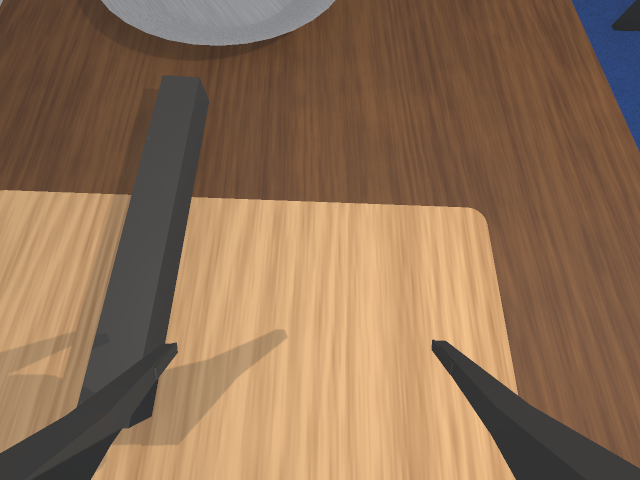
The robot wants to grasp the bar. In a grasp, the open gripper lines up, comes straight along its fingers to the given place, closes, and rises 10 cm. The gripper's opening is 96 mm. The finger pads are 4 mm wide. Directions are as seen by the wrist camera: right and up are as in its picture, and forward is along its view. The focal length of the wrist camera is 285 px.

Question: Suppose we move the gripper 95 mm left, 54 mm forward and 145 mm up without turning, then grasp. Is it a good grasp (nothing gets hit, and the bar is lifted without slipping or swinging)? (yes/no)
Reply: no
